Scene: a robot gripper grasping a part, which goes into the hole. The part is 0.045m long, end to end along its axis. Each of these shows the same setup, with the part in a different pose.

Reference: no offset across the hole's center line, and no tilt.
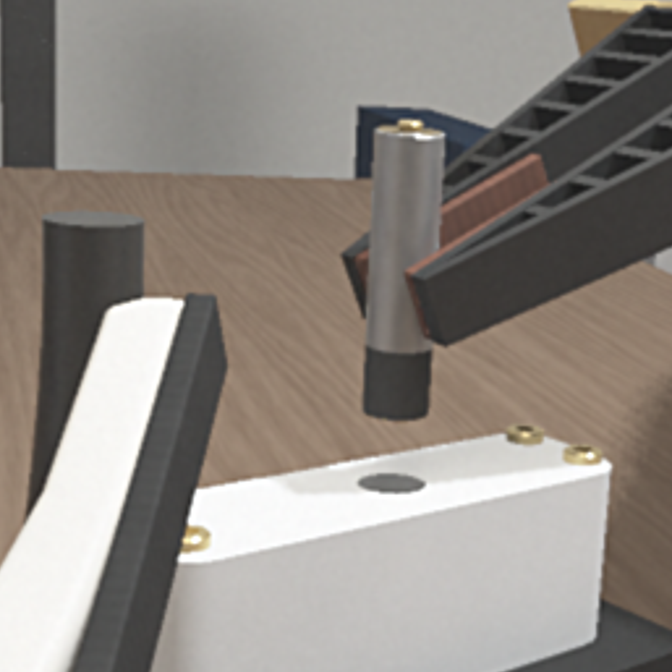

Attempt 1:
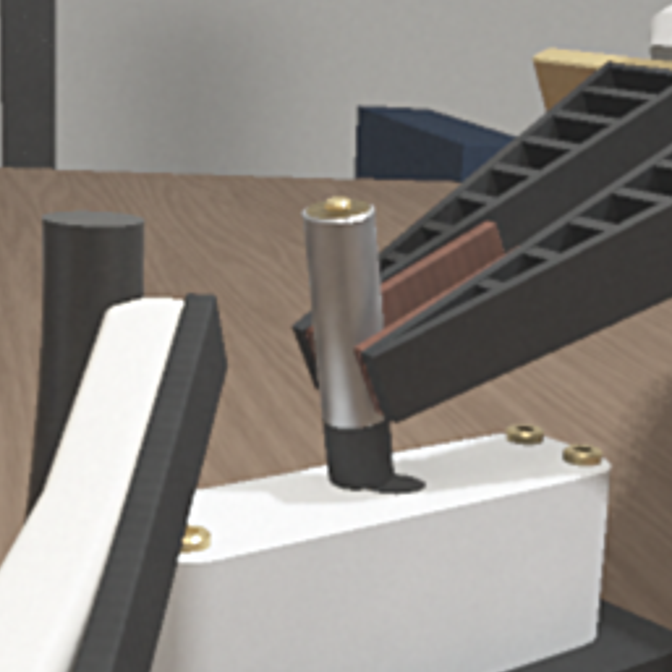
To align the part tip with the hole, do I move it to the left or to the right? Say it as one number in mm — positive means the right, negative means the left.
4.8
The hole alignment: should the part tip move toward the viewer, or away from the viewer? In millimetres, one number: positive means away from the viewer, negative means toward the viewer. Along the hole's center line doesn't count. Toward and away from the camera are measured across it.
0.6
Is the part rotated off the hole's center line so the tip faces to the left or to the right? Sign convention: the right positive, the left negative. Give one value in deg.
7
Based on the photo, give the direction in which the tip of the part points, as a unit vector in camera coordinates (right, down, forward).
[0.02, 0.91, 0.41]
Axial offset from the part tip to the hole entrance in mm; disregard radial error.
1.1 mm

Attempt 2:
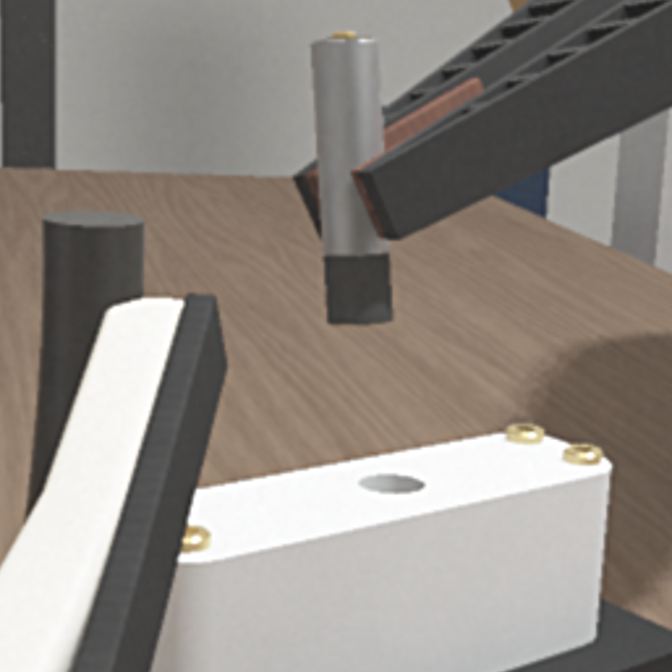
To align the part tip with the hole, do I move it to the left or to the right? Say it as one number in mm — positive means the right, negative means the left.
6.2
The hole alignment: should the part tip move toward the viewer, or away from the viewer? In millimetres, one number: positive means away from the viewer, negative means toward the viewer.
-7.8
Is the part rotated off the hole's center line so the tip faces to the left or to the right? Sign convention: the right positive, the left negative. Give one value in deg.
6
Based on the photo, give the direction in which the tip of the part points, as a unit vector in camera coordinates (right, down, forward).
[0.04, 0.99, 0.13]
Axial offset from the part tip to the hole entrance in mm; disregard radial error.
24.1 mm
